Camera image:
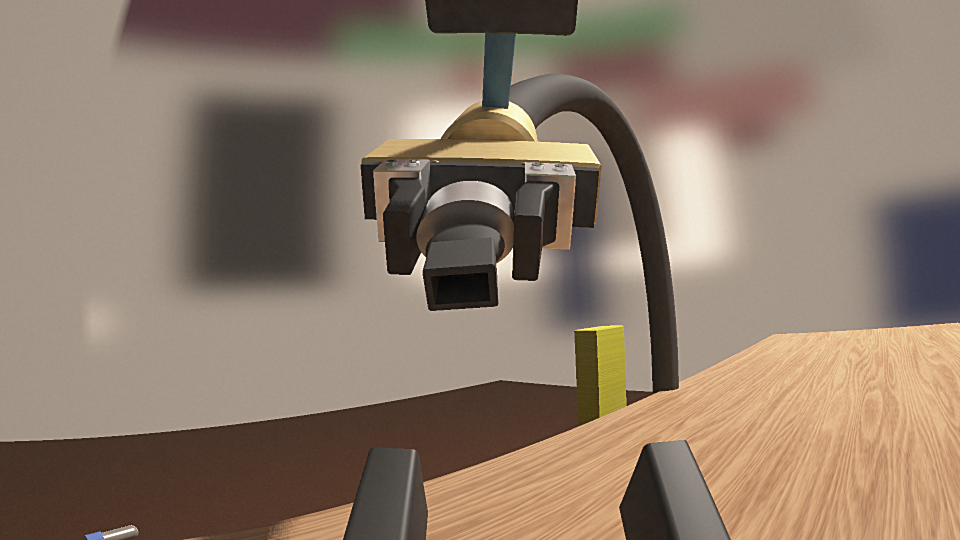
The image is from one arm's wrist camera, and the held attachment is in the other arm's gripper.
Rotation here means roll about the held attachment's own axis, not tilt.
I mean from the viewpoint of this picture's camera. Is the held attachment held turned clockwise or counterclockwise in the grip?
Counterclockwise
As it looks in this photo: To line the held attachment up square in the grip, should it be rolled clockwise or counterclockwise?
Clockwise
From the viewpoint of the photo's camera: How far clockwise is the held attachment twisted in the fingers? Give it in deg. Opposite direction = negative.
-6
